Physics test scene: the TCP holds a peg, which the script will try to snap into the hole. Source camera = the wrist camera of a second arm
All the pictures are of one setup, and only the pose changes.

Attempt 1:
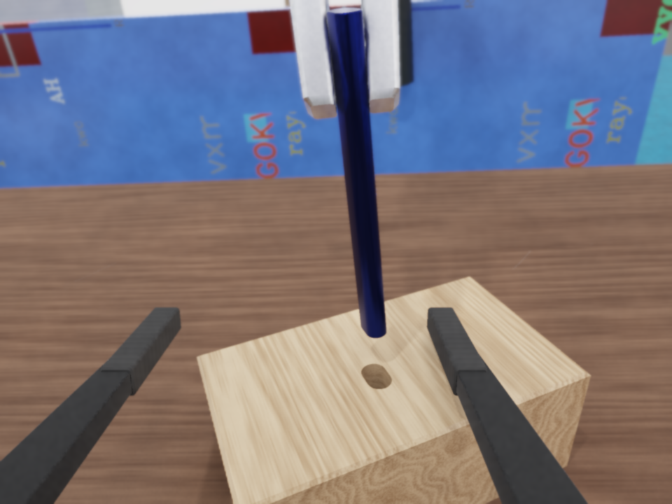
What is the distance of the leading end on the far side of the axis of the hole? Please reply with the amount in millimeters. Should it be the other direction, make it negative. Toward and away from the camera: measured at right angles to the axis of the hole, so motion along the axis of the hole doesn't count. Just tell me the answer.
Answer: 6.9
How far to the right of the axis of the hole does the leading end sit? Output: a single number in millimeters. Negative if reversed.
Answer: -0.5
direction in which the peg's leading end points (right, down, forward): [0.11, 0.85, 0.52]

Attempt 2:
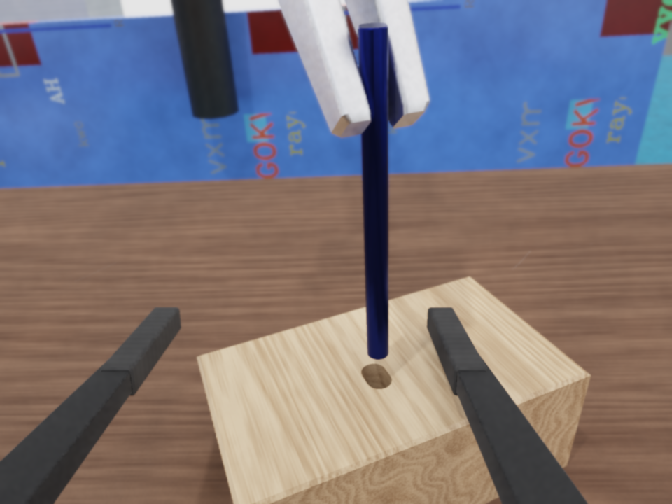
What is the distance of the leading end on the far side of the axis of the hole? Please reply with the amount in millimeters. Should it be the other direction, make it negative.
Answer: 1.4
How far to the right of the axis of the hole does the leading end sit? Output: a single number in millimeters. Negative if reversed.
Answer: 0.5
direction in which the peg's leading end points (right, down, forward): [0.05, 0.87, 0.50]

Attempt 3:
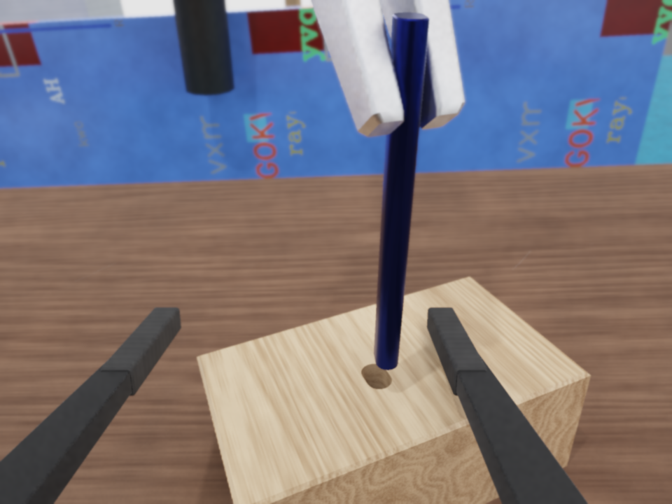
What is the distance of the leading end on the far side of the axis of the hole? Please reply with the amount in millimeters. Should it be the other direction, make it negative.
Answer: -5.2
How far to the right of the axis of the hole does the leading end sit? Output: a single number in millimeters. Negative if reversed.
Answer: 2.7
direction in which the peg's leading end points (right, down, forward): [0.00, 0.85, 0.53]

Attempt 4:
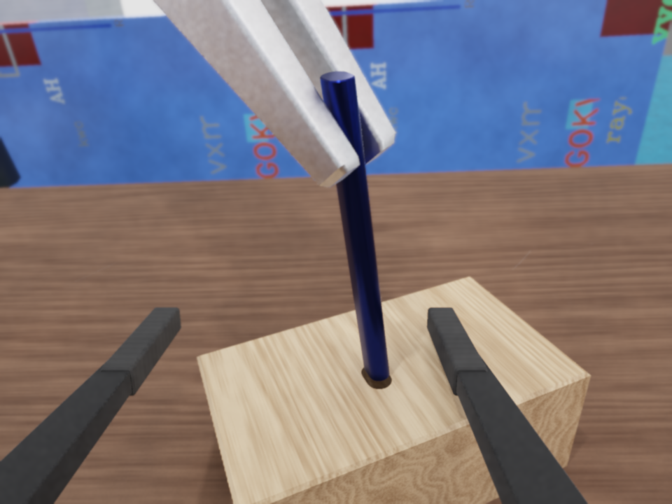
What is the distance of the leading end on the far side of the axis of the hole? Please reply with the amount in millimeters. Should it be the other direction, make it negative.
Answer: 2.0
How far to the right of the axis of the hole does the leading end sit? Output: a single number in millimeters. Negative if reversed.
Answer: 0.1
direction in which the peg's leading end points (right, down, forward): [0.14, 0.84, 0.52]
